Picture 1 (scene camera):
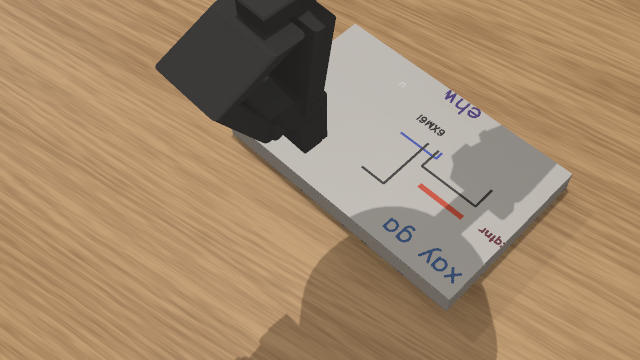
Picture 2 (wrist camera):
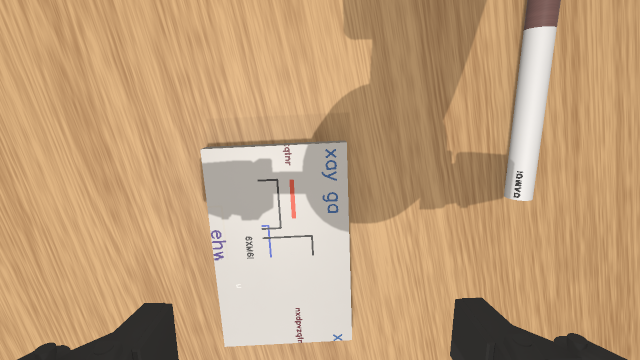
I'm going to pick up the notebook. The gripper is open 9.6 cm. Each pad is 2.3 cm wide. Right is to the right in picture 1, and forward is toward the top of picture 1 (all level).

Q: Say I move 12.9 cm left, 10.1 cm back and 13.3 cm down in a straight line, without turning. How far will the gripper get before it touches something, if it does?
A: About 17.5 cm
